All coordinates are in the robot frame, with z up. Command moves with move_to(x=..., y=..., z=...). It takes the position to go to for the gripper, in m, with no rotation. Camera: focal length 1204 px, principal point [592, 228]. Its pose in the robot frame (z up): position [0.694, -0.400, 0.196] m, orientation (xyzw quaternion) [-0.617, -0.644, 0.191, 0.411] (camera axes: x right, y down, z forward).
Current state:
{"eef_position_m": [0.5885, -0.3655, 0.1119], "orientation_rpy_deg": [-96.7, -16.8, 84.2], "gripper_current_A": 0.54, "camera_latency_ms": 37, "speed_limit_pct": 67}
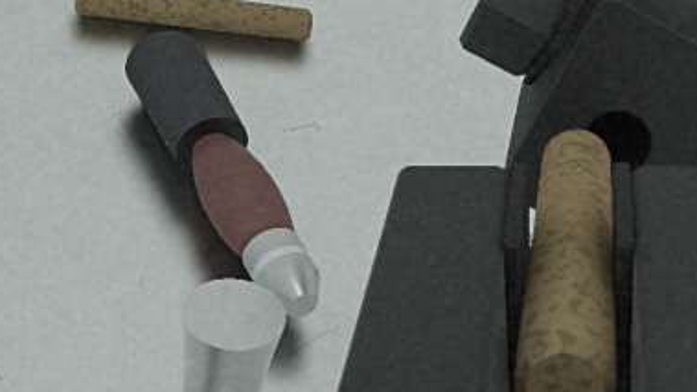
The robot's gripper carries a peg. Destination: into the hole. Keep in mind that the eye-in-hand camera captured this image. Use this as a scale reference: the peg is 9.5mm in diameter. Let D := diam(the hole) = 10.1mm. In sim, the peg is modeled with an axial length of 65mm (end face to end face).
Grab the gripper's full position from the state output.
[0.5885, -0.3655, 0.1119]
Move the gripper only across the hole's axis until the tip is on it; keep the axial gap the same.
move_to(x=0.5891, y=-0.3598, z=0.1134)
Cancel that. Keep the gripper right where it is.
move_to(x=0.5885, y=-0.3655, z=0.1119)
